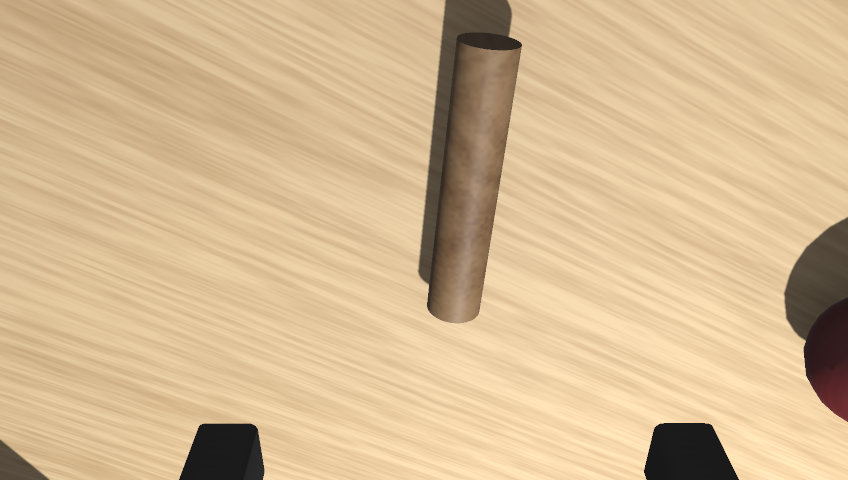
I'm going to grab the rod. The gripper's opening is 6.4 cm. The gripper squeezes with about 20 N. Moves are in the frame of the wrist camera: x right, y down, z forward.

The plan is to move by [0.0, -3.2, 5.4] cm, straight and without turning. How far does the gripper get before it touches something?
All the way

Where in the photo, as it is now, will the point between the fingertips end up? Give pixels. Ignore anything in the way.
[444, 250]
